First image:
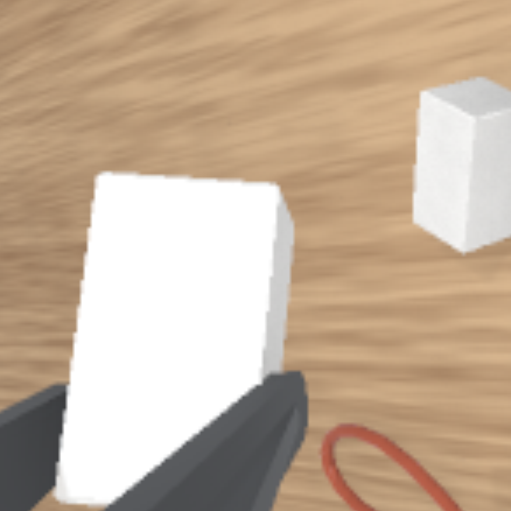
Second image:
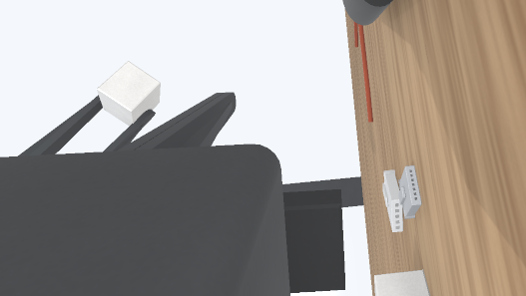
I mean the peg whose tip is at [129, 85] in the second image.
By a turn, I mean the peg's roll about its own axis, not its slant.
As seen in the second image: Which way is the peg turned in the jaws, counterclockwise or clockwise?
counterclockwise
